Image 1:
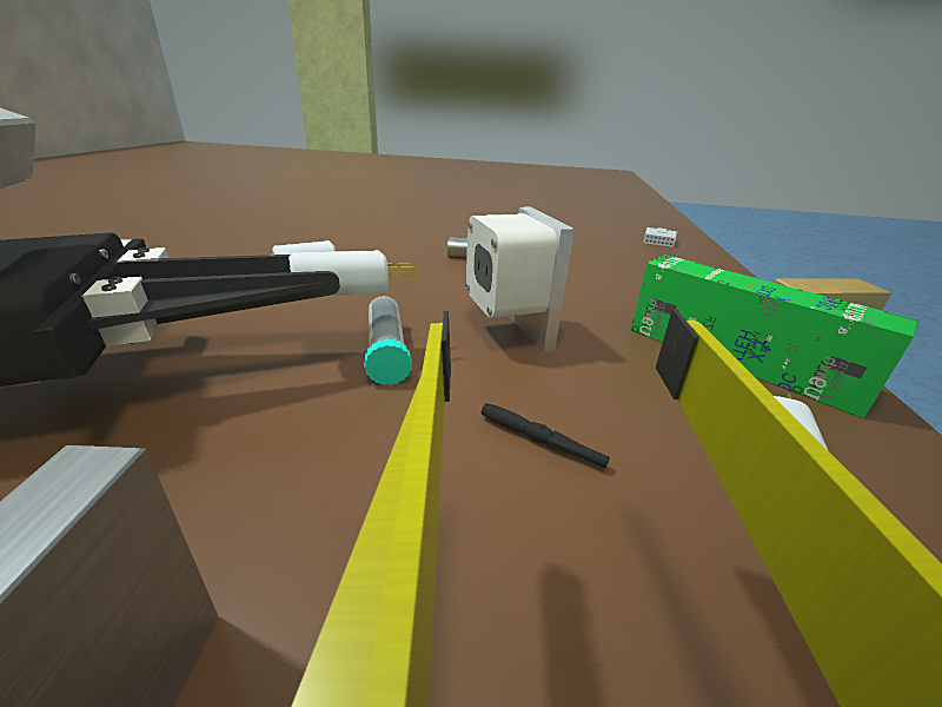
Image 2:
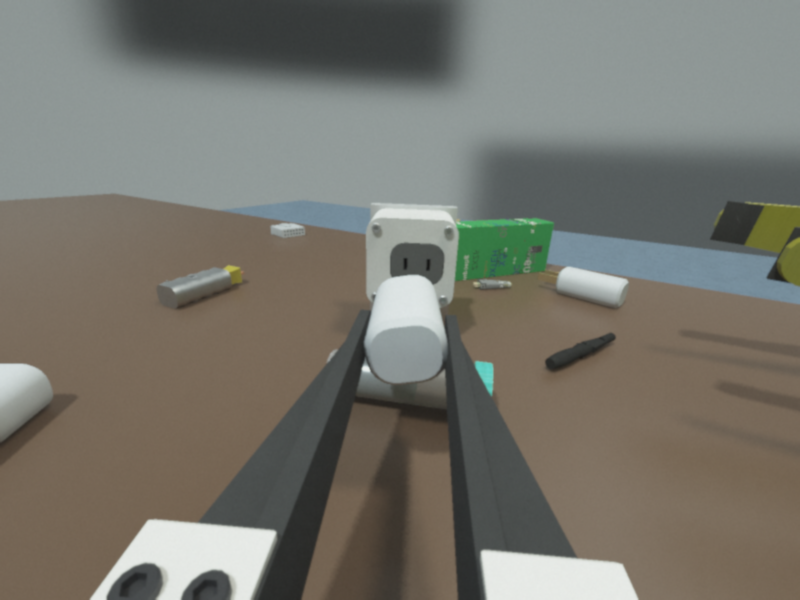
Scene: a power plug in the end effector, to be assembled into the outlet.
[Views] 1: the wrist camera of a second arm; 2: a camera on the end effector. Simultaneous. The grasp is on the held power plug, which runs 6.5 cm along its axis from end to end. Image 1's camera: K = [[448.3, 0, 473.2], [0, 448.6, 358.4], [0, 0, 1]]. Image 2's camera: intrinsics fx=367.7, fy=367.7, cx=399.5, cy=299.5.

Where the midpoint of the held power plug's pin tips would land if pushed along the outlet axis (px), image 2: x=408, y=263
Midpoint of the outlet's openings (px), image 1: x=482, y=268

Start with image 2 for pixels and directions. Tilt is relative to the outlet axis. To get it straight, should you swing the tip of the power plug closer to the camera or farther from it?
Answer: closer
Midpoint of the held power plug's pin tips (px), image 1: x=415, y=270
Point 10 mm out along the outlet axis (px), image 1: x=466, y=269
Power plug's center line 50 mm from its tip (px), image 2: x=406, y=332

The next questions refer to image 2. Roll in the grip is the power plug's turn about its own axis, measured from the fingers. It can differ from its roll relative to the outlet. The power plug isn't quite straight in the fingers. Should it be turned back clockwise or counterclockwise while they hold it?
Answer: It should be turned back clockwise, 10.0 degrees.

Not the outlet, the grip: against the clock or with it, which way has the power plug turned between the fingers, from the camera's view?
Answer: against
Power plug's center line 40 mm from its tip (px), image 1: x=342, y=273
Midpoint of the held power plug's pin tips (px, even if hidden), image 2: x=406, y=287
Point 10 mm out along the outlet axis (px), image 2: x=416, y=269

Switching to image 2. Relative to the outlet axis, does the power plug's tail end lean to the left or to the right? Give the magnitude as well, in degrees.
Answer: Right, 1.6 degrees
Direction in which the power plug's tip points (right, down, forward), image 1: [0.93, -0.11, 0.36]
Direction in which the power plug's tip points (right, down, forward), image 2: [0.02, -0.33, 0.94]

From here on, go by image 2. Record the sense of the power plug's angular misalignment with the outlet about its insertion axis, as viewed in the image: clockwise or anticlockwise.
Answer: anticlockwise
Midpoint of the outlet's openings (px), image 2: x=416, y=264
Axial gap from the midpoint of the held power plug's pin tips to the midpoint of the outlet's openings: 38.8 mm
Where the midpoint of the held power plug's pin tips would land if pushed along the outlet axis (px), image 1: x=479, y=265

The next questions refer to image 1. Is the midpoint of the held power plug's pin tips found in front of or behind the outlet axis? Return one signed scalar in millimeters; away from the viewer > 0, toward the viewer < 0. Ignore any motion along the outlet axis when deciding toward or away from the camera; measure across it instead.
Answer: 4.2

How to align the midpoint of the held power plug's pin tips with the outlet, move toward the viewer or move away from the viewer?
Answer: Toward
